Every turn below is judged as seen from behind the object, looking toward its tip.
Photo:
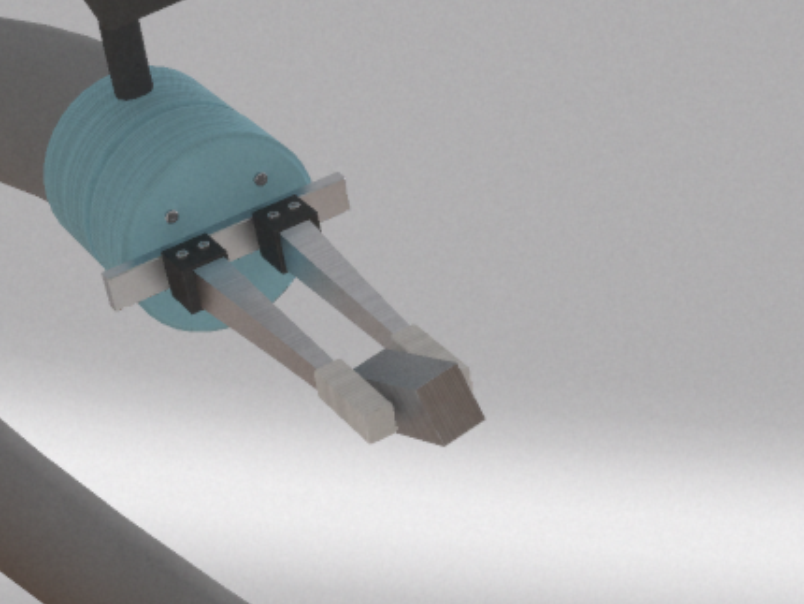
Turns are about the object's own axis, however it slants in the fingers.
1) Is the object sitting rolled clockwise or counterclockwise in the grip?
clockwise
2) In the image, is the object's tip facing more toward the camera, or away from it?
toward
